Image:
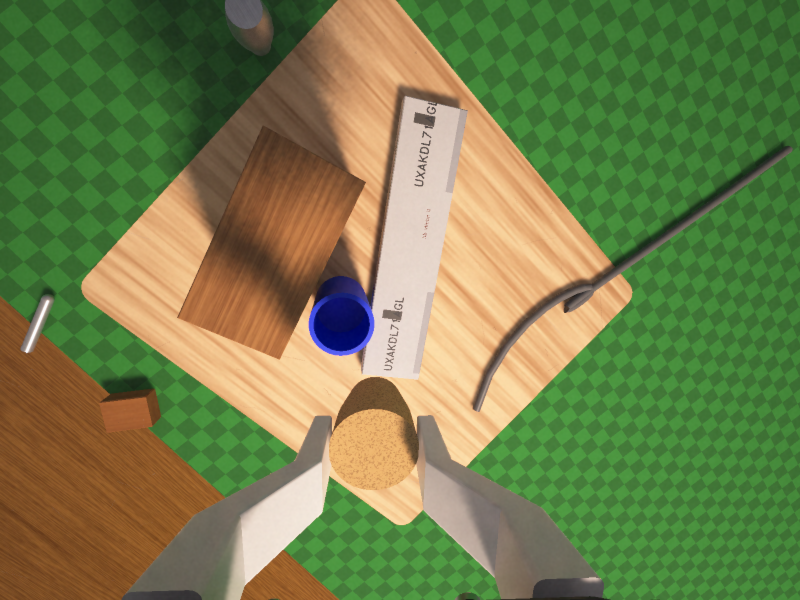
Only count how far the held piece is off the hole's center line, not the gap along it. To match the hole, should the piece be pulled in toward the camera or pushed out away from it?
Pulled in
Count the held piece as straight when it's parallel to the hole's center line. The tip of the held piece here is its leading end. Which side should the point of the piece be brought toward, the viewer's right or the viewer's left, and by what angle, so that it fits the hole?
The viewer's left, 5.7°
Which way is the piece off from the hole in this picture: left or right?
right
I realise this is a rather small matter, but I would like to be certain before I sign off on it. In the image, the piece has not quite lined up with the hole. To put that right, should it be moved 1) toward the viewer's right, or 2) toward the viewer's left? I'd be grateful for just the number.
2
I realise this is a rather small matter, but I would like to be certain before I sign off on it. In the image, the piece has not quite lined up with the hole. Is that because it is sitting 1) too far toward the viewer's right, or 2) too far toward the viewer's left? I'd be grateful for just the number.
1
